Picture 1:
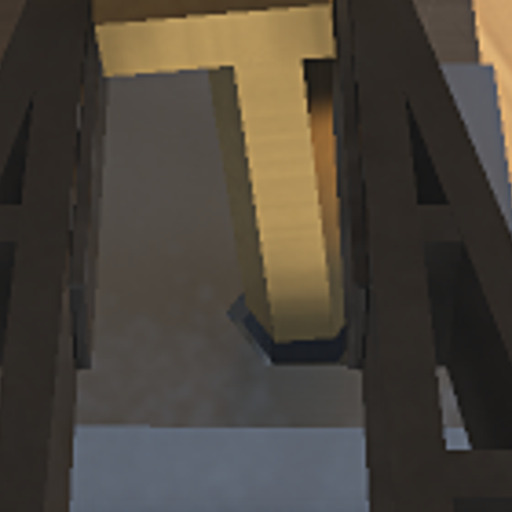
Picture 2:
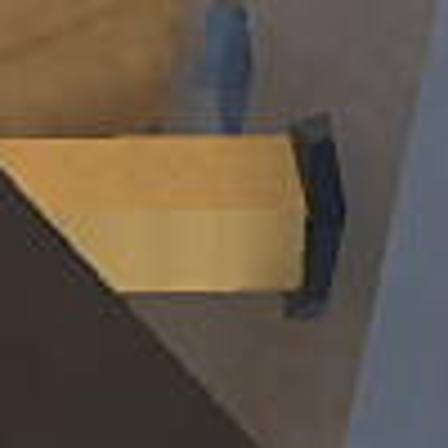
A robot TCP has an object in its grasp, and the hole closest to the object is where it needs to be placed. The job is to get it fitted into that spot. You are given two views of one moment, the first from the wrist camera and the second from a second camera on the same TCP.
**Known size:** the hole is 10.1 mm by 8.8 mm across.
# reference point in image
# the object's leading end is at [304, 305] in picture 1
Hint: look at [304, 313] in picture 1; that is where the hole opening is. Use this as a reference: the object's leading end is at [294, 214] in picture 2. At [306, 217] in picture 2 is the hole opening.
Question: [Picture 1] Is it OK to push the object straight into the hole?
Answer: No. Tilt the object's tail end 7° to the right, pivoting on its tip. Then guide it straight in.
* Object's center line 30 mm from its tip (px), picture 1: [267, 26]
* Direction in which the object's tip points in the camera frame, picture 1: [0.12, 0.73, 0.68]
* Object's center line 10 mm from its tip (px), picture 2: [109, 216]
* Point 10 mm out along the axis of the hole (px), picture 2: [124, 201]
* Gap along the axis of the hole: 0.6 mm
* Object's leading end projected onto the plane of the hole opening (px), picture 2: [305, 215]
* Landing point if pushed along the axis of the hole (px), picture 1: [304, 310]
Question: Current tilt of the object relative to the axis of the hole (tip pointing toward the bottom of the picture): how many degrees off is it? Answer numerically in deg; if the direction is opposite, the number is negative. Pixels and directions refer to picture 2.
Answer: -6
